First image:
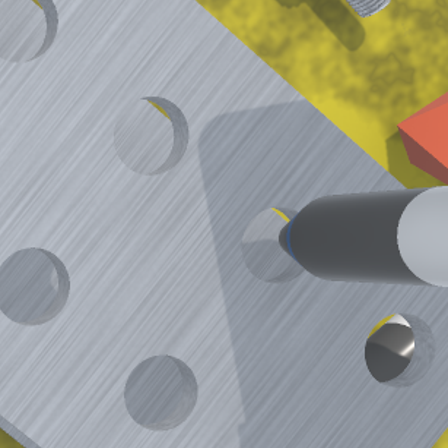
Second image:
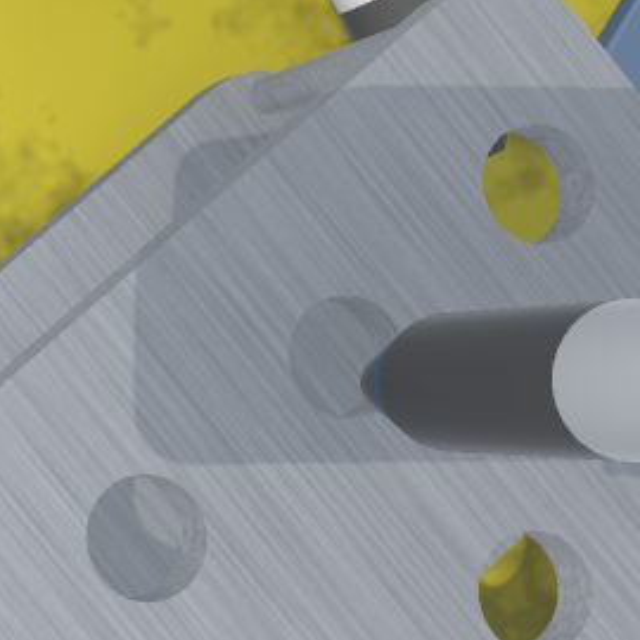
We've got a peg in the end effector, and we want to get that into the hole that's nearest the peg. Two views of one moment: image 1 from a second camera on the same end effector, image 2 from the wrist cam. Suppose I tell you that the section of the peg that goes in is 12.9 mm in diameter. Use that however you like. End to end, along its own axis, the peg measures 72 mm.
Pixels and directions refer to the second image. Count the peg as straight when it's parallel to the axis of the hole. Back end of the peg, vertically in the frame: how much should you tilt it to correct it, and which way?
2.0°, up
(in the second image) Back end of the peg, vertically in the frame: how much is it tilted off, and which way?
2.0°, down
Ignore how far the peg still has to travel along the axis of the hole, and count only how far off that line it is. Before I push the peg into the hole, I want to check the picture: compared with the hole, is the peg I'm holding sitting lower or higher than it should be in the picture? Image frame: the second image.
lower
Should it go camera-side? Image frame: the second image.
No.
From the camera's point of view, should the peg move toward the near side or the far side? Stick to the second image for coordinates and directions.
Toward the far side.
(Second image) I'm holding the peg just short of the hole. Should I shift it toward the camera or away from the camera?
I should shift it away from the camera.
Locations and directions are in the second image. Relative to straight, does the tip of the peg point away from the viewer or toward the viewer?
away
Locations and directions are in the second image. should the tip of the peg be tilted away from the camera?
no
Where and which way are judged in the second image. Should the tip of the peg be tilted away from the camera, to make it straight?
No
